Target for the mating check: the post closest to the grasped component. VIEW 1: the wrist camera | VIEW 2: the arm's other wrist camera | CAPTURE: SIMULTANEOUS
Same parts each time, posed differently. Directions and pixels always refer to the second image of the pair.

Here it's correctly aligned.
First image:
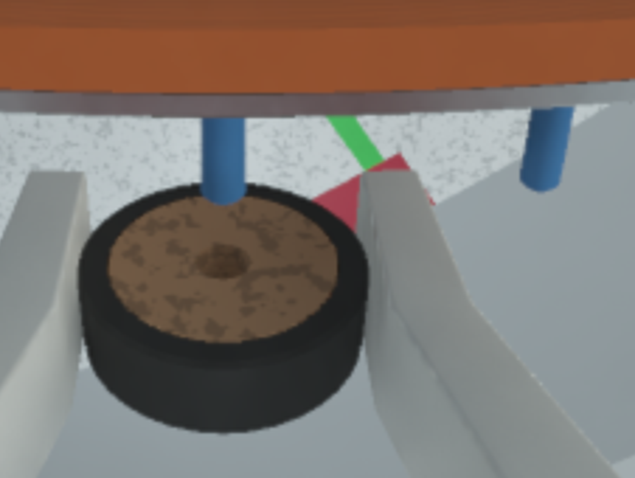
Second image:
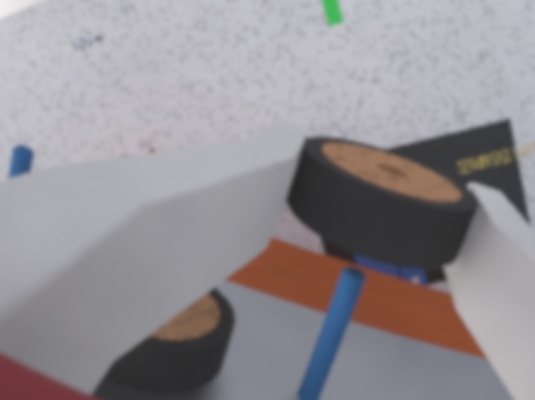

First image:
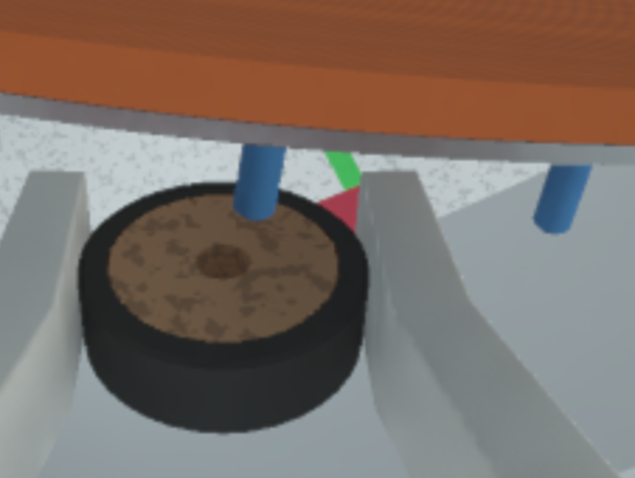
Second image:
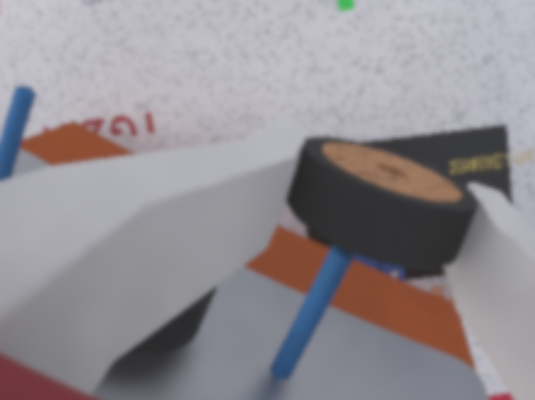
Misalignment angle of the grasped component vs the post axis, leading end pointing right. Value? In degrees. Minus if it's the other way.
+6.9

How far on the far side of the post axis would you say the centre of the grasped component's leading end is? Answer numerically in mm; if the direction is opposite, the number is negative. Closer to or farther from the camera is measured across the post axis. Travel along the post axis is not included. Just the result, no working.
-1.0
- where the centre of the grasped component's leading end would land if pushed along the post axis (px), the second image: (355, 257)

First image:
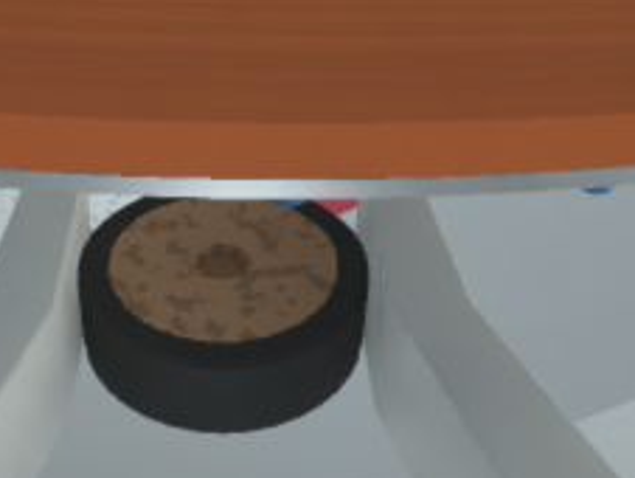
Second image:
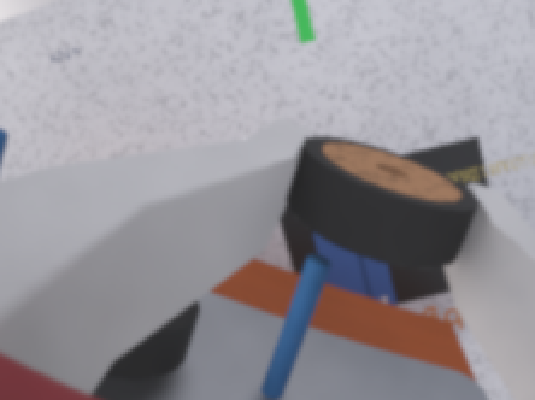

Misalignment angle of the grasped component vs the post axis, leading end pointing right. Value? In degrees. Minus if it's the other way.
+0.5

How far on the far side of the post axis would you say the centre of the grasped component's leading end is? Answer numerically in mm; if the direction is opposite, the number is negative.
-0.8
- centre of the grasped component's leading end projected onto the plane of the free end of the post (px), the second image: (355, 271)

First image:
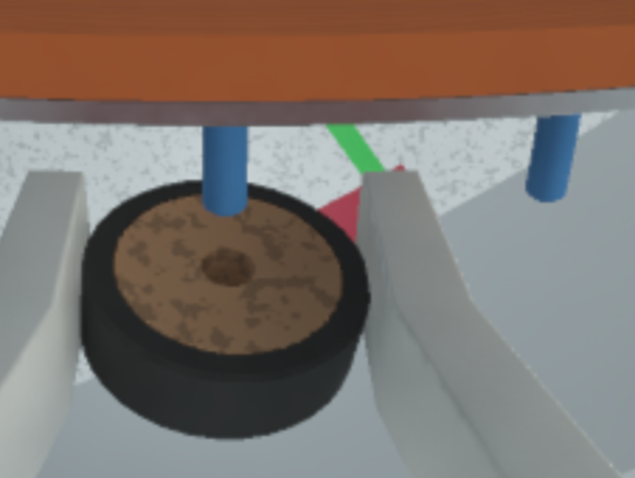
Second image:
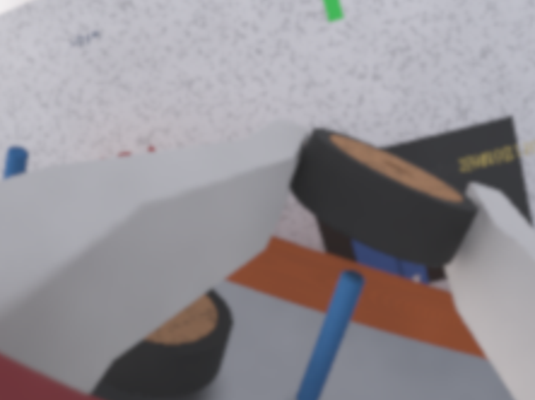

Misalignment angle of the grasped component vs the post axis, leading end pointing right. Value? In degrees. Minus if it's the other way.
-5.9

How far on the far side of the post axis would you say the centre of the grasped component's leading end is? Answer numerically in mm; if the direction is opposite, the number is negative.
+2.2
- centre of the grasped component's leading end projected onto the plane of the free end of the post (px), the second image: (352, 269)
